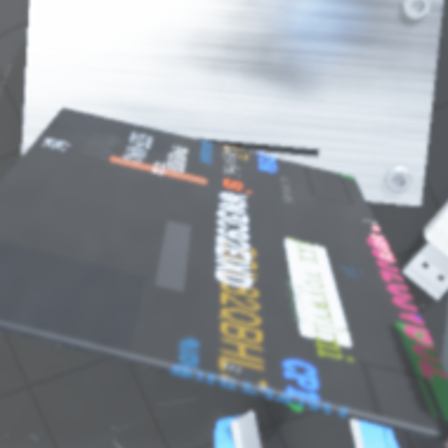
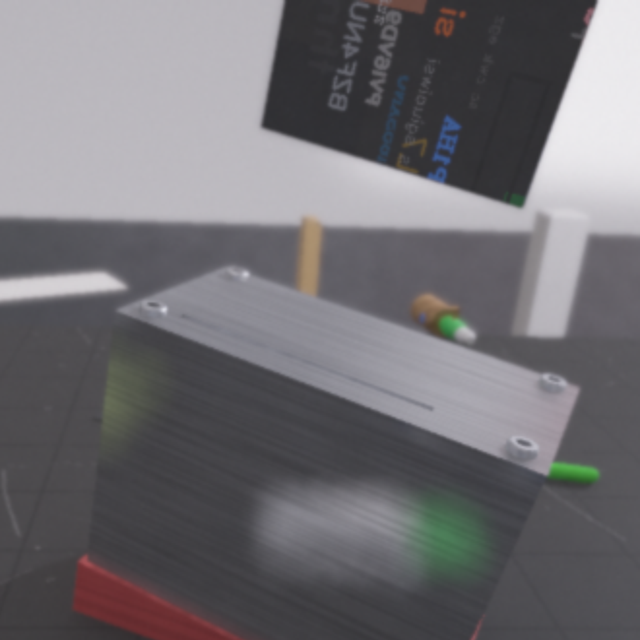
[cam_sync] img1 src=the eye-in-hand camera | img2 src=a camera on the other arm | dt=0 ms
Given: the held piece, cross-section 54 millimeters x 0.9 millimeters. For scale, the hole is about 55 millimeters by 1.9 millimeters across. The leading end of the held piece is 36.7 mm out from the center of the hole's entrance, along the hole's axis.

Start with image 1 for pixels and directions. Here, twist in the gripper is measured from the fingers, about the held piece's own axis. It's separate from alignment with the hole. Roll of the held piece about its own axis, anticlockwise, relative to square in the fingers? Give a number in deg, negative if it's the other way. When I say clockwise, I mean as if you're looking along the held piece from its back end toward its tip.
-8.4

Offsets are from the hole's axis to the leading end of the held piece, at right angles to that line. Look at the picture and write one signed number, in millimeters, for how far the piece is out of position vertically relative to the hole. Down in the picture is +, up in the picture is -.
-9 mm

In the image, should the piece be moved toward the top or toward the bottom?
Bottom

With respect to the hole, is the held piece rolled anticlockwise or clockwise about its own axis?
Clockwise

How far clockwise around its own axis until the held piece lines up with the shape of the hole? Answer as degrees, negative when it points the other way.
-8.4
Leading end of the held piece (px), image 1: (206, 143)
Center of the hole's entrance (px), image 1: (193, 141)
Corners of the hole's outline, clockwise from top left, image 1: (71, 126), (317, 148), (316, 157), (71, 134)
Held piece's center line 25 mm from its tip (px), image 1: (203, 182)
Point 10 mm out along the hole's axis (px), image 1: (191, 153)
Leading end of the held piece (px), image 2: (381, 166)
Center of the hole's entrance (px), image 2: (300, 359)
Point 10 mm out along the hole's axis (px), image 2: (312, 311)
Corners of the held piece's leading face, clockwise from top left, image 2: (265, 130), (267, 130), (515, 207), (514, 207)
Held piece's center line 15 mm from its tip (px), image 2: (405, 75)
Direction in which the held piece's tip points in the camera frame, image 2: [-0.18, 0.83, 0.52]
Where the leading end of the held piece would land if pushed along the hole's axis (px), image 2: (331, 352)
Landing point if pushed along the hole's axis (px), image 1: (210, 102)

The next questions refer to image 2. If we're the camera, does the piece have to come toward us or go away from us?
toward us

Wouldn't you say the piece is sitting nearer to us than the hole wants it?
No
